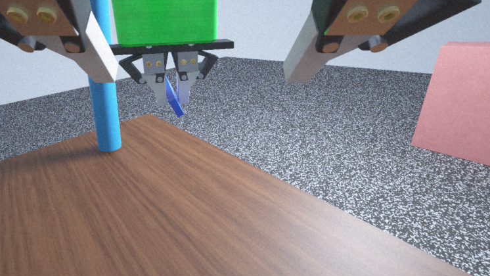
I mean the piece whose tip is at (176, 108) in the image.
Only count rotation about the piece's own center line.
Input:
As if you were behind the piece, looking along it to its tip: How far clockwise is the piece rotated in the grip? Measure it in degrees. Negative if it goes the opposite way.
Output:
25
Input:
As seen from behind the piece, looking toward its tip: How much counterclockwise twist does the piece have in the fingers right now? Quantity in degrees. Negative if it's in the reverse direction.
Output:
-25
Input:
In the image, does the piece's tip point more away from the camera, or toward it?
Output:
Toward
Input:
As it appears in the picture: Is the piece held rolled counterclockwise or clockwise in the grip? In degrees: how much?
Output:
25° counterclockwise
